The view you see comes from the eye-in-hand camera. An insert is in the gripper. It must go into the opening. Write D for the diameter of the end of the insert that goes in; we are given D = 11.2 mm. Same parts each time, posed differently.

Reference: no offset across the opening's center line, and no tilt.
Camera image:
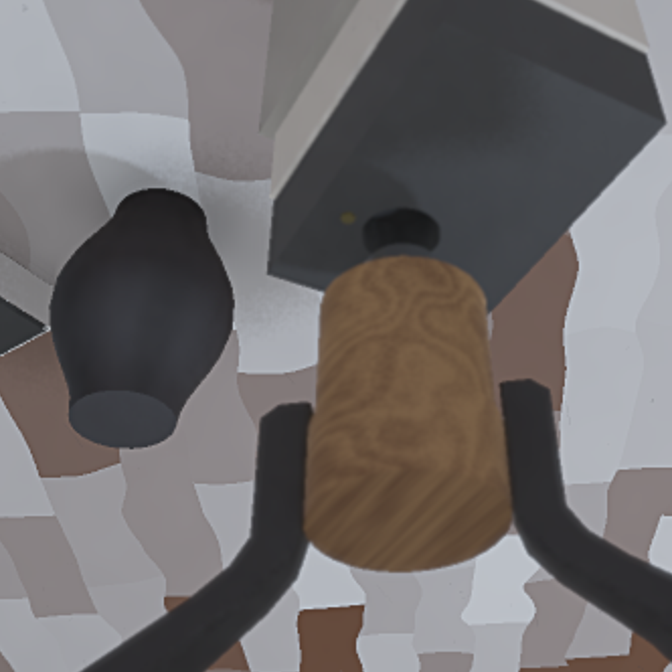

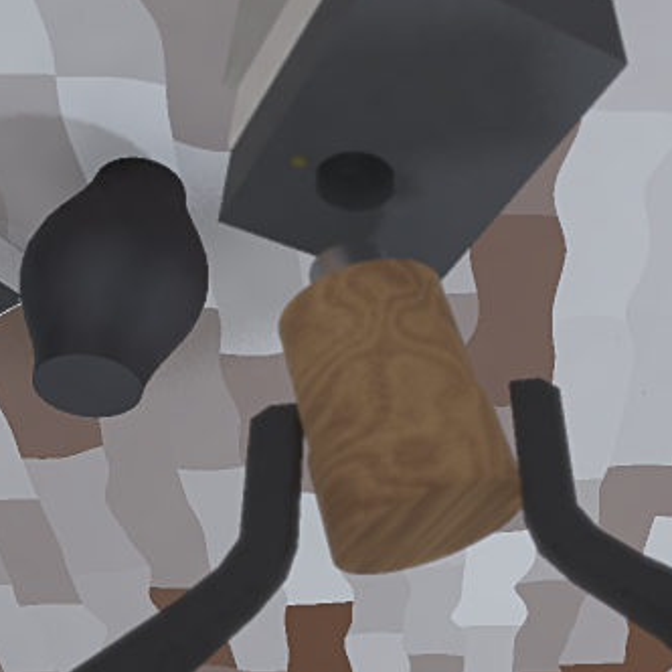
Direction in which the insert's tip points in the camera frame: [-0.33, -0.75, 0.57]

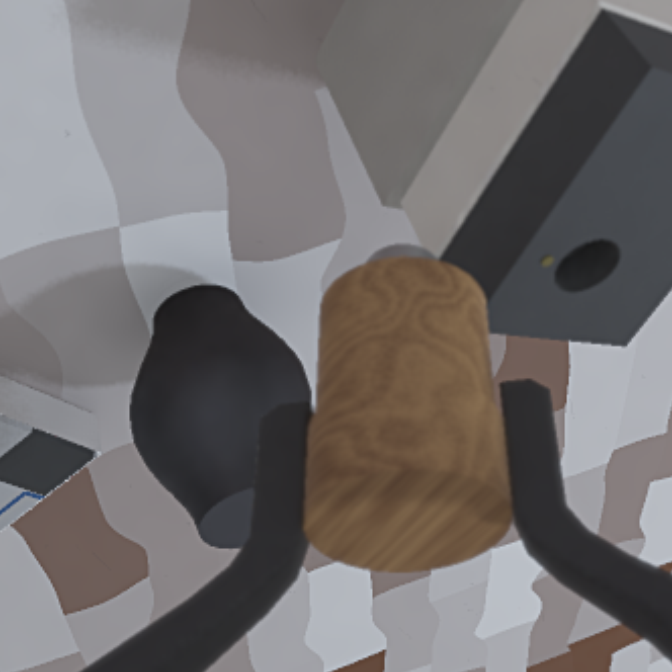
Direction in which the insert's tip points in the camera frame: [-0.07, -0.70, 0.71]
